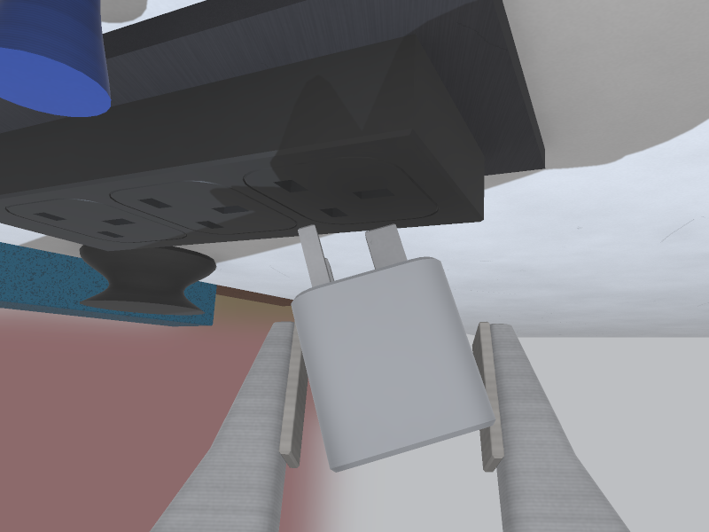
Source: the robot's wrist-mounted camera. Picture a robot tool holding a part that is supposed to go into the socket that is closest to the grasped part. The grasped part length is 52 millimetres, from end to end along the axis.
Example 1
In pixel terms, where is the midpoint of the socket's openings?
x=346, y=196
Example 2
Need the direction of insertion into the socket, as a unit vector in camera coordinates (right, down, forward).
[0.04, -0.98, 0.19]
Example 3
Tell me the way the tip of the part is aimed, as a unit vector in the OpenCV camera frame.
[-0.27, -0.91, 0.33]
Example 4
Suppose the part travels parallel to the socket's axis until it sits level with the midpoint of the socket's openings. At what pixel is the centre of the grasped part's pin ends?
x=353, y=199
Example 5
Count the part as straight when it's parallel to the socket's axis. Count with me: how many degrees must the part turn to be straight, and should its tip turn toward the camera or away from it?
10 degrees, toward the camera.
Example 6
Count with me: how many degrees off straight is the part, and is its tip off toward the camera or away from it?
10 degrees, away from the camera.
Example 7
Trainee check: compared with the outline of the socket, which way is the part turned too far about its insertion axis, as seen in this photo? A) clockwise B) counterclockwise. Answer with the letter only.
A
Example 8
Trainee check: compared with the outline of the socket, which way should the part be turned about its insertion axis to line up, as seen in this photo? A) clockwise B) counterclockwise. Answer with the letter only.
B
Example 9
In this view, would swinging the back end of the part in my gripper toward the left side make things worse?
No
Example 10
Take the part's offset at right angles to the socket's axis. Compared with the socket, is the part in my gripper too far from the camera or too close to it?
It's too far from the camera.
